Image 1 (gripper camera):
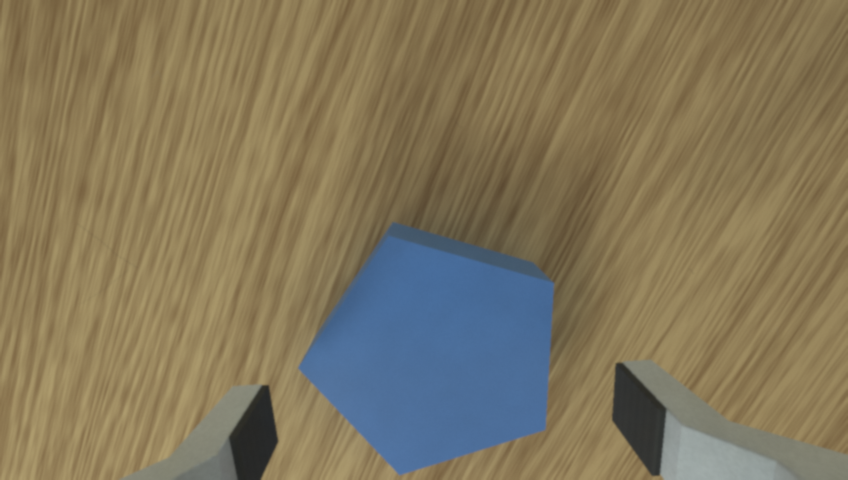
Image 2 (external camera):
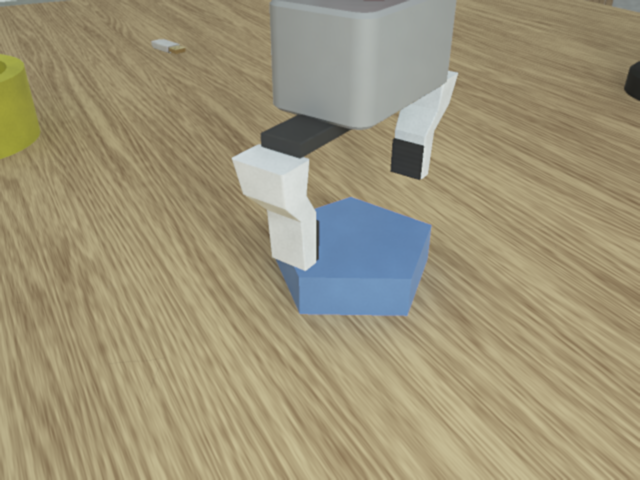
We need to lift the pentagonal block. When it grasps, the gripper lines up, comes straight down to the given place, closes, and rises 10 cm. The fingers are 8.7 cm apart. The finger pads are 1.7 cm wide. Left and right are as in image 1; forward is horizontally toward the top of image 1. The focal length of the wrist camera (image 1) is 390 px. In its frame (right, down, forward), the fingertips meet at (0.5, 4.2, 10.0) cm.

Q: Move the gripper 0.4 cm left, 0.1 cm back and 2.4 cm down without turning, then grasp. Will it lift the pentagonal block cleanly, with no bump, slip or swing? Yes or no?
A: Yes
